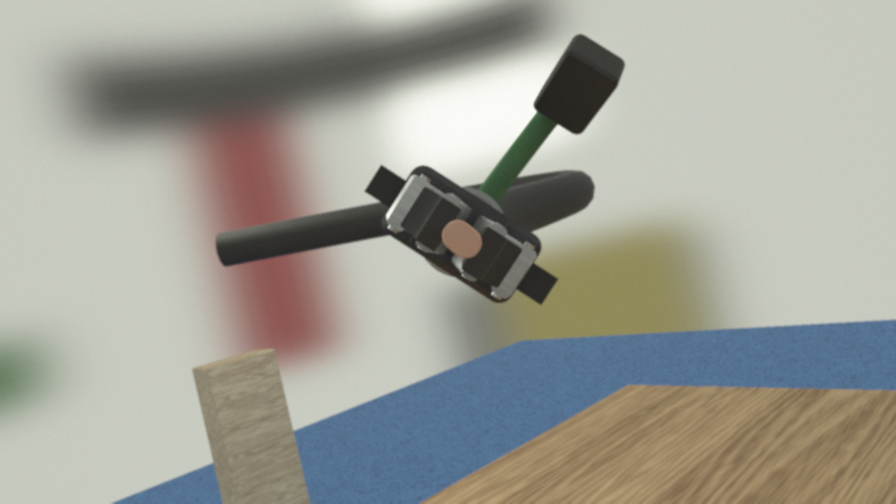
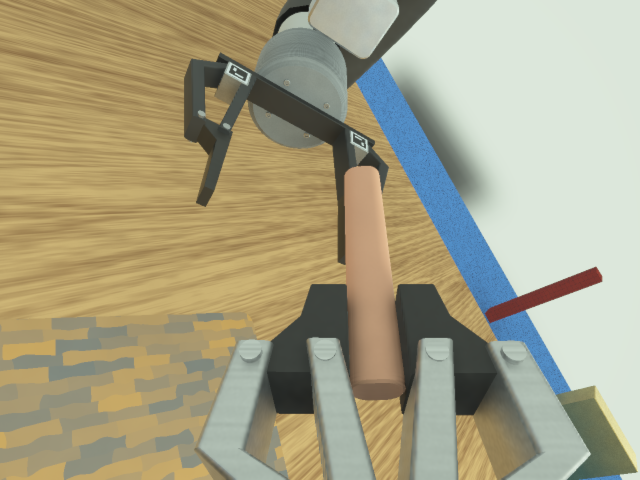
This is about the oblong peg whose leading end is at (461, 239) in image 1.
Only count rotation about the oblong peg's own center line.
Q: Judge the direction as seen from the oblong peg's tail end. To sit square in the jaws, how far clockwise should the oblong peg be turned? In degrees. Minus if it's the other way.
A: 6.6
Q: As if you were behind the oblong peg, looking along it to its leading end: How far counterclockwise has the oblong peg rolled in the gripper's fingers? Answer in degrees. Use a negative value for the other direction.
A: 6.6
